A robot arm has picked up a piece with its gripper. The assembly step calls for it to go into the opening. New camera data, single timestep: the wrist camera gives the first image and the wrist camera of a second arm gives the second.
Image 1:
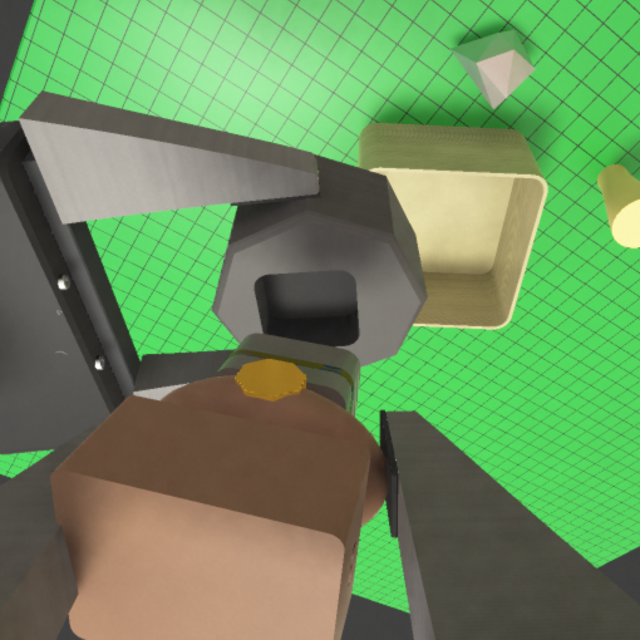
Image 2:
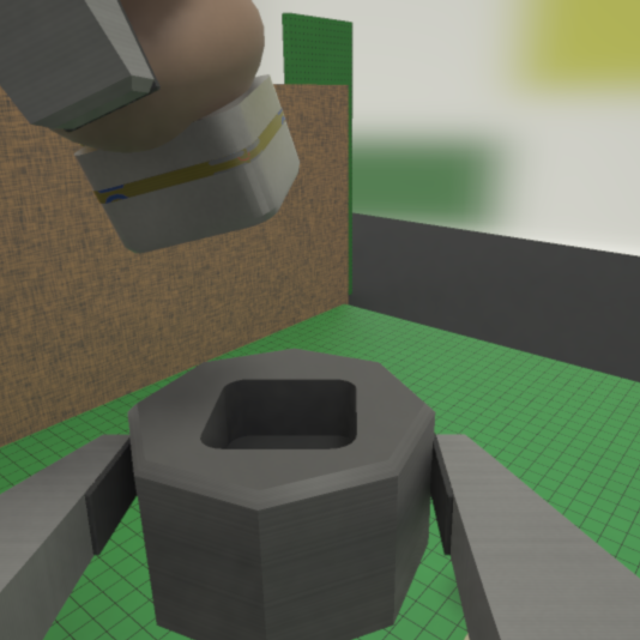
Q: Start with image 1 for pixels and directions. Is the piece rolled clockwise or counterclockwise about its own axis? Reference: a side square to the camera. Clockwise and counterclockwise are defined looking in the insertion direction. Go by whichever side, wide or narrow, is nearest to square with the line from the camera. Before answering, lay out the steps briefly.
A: Across its tip, its midline runs from (245, 380) to (354, 402)
Square to the camera, that would run from (248, 364) to (349, 418)
So it's rolled about 20° counterclockwise
So: counterclockwise
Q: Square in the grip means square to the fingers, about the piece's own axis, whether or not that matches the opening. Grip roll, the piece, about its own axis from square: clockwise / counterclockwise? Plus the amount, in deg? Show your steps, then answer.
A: Across its tip, its midline runs from (245, 380) to (354, 402)
Square in the fingers, that would run from (245, 385) to (355, 397)
So it's rolled about 6° clockwise
So: clockwise, 6°
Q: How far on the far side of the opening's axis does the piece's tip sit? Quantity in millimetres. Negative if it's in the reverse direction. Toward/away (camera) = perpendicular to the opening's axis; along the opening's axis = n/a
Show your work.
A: Image 1: tip at (299, 391), opening at (308, 312)
Image 2: tip at (219, 208), opening at (284, 410)
Let g be the gap along the axis, d the offset away from image 1's camera, and s the offset to the right in image 1
s ≈ -1.3 mm
In image 1 it looks 19.8 mm out along the axis: 0.65 g + 0.76 d = 19.8
In image 2 it looks 39.0 mm out along the axis: 0.88 g - 0.13 d + 0.45 s = 39.0
Solving: g = 43.4 mm, d = -11.0 mm
So: -11.0
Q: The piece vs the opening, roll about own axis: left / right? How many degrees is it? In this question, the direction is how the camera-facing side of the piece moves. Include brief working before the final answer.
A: Across its tip, its midline runs from (245, 380) to (354, 402)
Matched to the opening, that would run from (245, 386) to (355, 395)
So it's rolled about 8° right
So: right, 8°
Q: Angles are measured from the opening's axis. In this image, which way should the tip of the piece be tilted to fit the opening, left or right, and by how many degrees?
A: Left, 14 degrees
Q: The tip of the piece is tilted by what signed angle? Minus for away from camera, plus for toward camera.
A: -15°
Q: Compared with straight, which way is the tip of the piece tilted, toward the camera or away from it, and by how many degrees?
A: Away from the camera, 15°
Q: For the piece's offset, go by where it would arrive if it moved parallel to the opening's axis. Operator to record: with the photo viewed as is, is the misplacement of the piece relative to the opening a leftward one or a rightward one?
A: Leftward
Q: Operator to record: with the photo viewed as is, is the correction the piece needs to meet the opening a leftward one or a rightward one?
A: Rightward
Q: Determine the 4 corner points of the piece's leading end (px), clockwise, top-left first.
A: (246, 330), (360, 352), (349, 449), (243, 426)
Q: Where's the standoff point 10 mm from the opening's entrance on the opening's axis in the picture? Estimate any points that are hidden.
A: (307, 333)
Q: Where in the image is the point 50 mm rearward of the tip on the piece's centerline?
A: (221, 538)
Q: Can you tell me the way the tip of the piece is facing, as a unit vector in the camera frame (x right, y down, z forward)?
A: [0.22, -0.39, 0.89]
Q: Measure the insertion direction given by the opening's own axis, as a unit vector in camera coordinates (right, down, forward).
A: [0.00, -0.63, 0.78]
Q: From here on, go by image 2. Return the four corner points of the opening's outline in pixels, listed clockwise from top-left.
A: (227, 379), (356, 379), (357, 449), (194, 449)
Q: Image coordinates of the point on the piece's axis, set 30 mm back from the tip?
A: (148, 42)
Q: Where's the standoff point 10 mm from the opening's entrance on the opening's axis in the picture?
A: (282, 367)
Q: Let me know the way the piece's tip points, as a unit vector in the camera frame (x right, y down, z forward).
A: [0.28, 0.81, 0.51]
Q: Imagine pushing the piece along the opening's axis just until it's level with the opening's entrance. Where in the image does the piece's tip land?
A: (235, 409)
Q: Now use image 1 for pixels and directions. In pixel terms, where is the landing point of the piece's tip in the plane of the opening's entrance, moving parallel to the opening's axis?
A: (305, 285)
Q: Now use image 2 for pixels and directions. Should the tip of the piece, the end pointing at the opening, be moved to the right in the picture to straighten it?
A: No
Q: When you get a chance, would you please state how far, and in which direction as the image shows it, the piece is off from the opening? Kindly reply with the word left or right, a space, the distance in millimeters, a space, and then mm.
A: left 10.5 mm
